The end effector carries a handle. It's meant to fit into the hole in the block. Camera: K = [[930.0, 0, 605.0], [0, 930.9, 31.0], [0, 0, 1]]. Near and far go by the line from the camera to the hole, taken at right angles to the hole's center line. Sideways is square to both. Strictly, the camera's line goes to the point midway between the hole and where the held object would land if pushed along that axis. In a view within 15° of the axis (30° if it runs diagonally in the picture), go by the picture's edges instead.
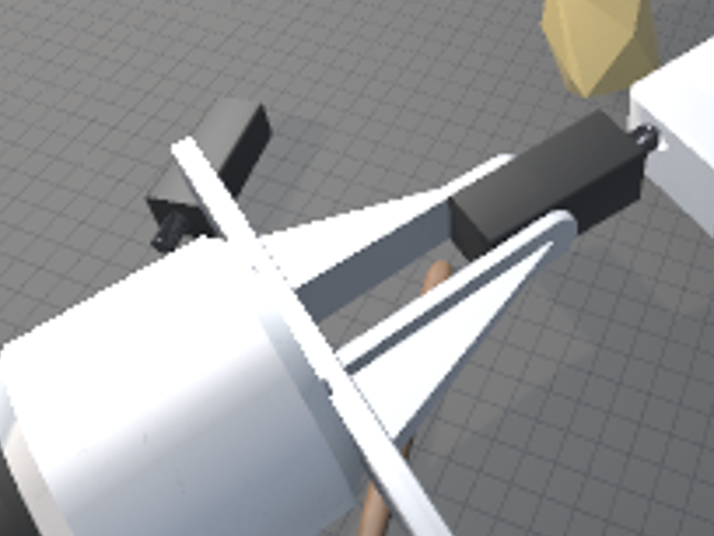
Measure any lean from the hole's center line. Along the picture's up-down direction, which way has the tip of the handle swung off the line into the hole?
Downward

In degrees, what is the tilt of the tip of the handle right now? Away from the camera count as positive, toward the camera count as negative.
+3°

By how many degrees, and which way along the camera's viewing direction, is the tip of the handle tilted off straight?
3° away from the camera
